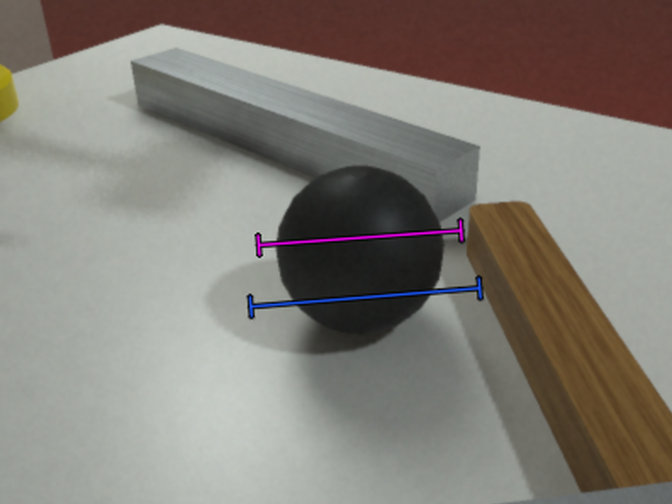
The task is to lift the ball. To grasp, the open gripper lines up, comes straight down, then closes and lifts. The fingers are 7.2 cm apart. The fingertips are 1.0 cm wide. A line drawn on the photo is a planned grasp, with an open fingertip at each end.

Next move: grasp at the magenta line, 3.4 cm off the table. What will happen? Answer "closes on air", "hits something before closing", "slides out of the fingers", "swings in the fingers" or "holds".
holds
